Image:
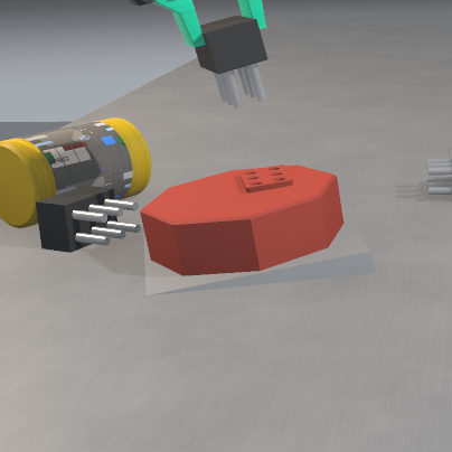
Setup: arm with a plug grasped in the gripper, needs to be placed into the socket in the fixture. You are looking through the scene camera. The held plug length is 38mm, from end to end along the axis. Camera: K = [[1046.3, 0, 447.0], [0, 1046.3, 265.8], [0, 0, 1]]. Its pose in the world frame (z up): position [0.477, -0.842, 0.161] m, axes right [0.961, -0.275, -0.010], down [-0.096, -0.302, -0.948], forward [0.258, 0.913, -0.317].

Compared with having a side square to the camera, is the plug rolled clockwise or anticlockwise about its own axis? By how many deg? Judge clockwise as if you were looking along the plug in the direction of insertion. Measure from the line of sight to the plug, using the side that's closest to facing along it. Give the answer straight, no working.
12 degrees anticlockwise

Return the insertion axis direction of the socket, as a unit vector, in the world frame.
[0.11, 0.00, -0.99]

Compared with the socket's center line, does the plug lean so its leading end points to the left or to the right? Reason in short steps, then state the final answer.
Leading end at (244, 100)
30 mm back along its center line: (226, 40)
If it were straight, that would be at (233, 38)
The difference has a component of 6.8 px to the left
At about 2.11 px/mm, that's 6.8 / 2.11 = 3.2 mm
Its back end leans asin(3.2 / 30) = 6° that way, so its leading end points to the right
=> Right

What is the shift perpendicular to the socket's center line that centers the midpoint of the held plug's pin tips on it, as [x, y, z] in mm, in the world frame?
[4.1, 5.2, 0.4]

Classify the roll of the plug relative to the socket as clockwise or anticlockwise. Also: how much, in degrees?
9 degrees anticlockwise

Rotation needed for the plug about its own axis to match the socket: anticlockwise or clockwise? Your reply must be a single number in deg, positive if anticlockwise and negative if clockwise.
-9

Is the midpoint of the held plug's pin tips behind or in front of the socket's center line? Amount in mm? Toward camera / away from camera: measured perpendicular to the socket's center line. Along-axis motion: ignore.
Unclear from this view: probably between 10.0 mm in front and 0.0 mm. A closer look or another angle would help.

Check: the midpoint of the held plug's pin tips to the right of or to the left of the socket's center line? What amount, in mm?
3.7 mm left

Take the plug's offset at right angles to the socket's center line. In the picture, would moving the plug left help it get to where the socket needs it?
No
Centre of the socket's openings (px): (265, 175)
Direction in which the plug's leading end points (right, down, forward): [0.21, 0.90, 0.37]
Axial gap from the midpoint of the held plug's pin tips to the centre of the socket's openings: 40.4 mm
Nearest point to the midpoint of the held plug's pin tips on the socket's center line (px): (251, 97)
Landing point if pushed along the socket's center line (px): (258, 179)
